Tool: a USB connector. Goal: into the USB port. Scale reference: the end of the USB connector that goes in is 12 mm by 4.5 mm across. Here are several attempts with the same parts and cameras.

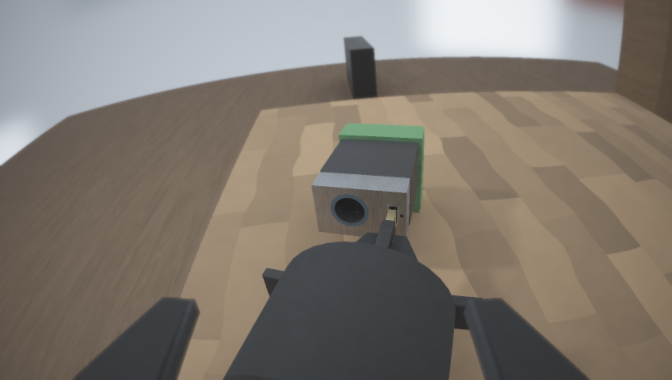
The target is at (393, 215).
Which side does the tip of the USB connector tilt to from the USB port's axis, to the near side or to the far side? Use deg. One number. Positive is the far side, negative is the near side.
0
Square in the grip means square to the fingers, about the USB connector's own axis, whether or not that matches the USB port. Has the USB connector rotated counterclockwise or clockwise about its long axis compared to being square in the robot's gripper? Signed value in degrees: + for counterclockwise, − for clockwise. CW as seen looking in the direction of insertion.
0
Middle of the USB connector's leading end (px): (392, 217)
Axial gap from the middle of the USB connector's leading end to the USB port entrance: 2.7 mm

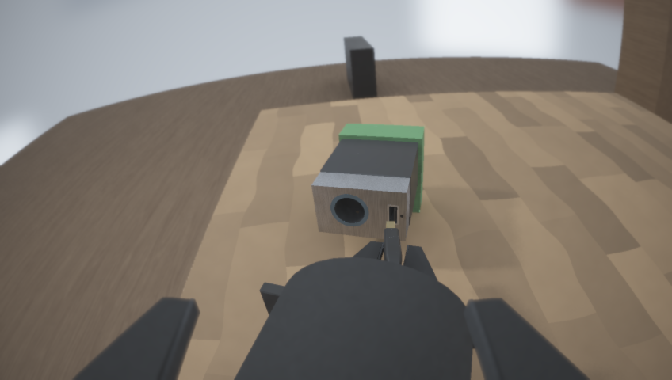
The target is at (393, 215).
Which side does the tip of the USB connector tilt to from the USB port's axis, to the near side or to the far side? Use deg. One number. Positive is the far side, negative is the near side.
+16
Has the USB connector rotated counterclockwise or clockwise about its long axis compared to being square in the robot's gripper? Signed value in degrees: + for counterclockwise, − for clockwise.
+1
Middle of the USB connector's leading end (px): (390, 230)
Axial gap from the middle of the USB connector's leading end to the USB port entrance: 17.1 mm

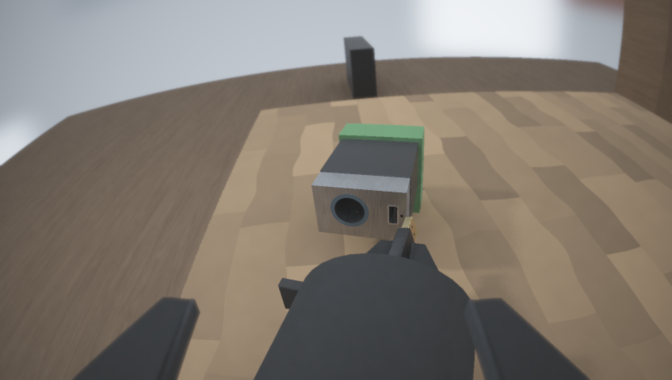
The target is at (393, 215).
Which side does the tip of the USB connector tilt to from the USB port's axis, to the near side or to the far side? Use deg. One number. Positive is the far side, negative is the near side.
-1
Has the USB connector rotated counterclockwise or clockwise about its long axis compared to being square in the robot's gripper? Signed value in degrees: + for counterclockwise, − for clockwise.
+16
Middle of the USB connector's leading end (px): (411, 224)
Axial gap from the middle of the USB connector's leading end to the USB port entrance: 5.4 mm

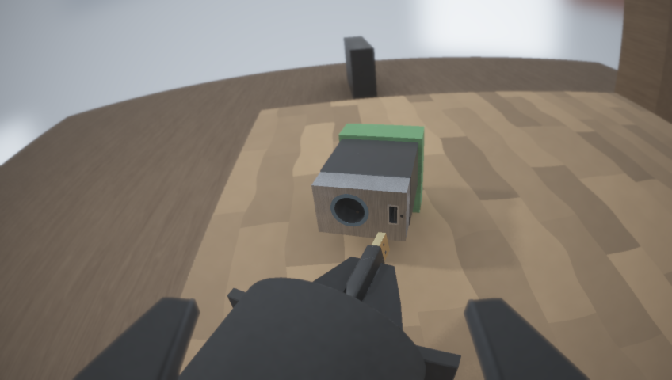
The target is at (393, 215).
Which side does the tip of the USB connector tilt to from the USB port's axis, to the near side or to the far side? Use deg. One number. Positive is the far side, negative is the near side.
-2
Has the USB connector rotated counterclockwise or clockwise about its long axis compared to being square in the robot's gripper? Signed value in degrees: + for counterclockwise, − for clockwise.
+10
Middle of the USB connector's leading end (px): (384, 241)
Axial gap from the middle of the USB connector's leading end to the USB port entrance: 28.0 mm

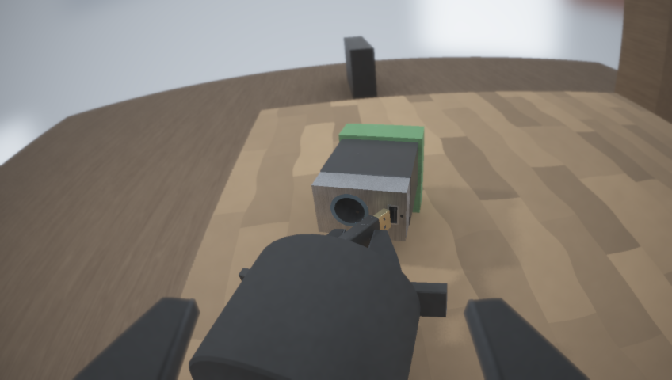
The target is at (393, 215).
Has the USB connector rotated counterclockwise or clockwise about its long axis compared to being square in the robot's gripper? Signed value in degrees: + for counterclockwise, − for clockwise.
-1
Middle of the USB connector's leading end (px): (387, 217)
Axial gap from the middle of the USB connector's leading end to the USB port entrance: 3.1 mm

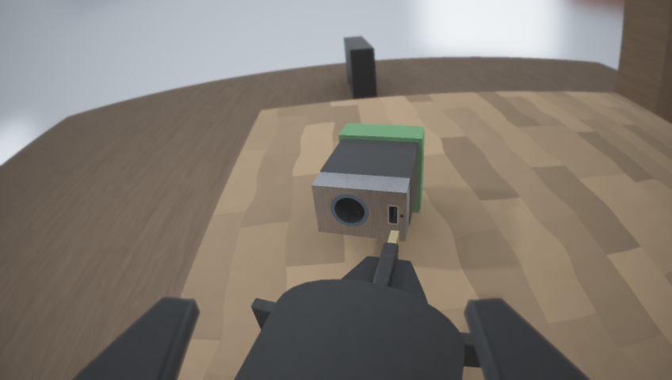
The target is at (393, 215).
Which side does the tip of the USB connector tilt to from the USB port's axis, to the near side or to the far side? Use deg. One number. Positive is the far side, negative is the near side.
+2
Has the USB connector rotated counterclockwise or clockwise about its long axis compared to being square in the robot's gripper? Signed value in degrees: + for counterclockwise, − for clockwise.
0
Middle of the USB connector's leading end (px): (394, 239)
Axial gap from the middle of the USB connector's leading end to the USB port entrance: 22.8 mm

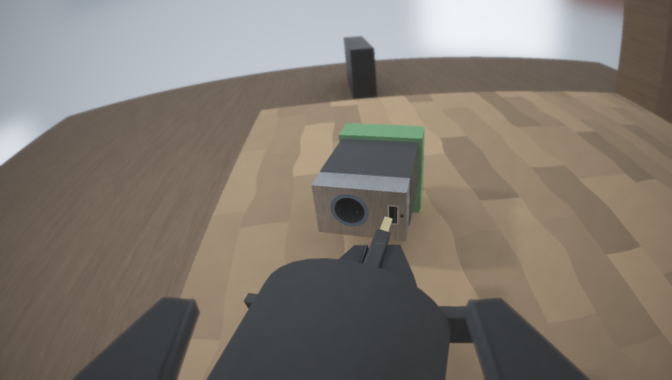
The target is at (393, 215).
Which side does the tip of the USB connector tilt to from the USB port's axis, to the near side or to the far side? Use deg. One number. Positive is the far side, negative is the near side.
-3
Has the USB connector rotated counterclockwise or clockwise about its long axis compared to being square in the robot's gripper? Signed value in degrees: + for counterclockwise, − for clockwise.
-21
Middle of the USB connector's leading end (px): (386, 225)
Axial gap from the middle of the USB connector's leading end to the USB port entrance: 18.4 mm

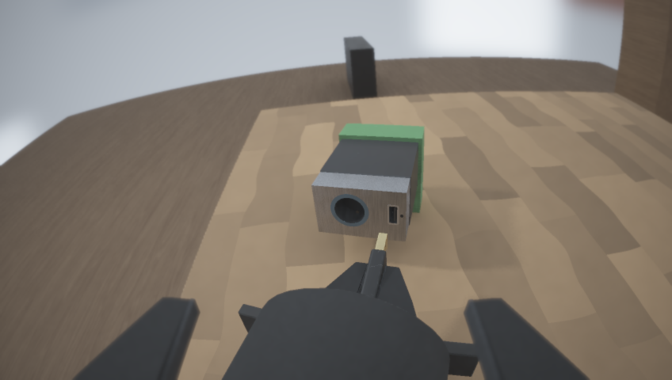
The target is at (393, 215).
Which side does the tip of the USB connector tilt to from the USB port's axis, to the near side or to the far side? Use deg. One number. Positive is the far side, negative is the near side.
-10
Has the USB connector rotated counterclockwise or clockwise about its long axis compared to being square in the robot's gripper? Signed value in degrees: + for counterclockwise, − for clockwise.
-1
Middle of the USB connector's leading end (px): (383, 240)
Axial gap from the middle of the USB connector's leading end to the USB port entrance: 26.8 mm
